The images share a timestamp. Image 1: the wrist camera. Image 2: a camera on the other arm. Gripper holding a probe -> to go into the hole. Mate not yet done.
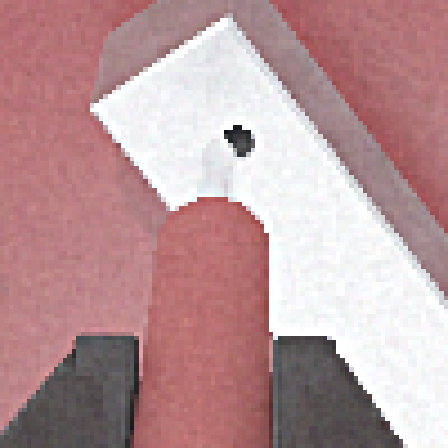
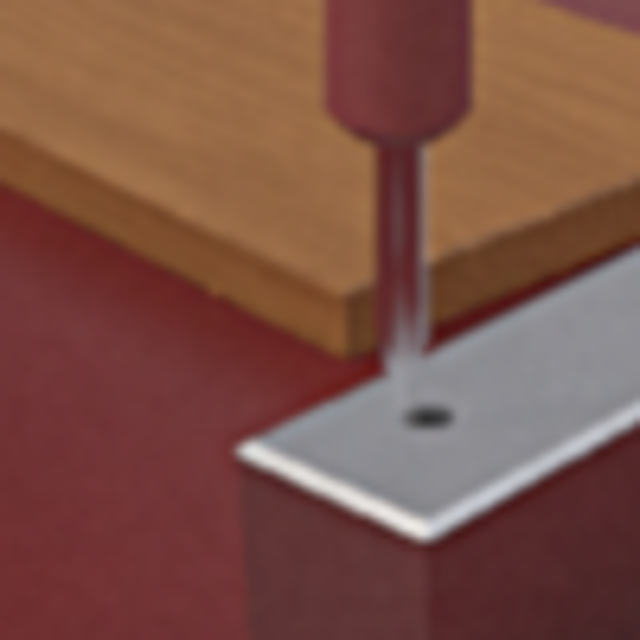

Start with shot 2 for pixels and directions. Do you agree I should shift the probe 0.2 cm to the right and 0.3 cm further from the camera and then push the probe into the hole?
Yes. It's already straight, so go ahead.
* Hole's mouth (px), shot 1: (237, 142)
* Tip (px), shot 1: (219, 134)
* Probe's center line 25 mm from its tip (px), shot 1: (214, 238)
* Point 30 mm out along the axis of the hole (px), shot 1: (234, 270)
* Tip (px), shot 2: (402, 401)
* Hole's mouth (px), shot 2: (427, 417)
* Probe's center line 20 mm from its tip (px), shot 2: (399, 185)
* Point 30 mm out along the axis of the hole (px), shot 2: (425, 92)
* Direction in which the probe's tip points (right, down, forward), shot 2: [-0.05, 0.92, 0.40]
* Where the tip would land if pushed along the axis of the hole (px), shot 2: (403, 432)
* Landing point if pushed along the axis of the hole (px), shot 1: (220, 123)

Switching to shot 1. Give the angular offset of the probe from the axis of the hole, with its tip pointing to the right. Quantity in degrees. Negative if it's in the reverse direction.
0
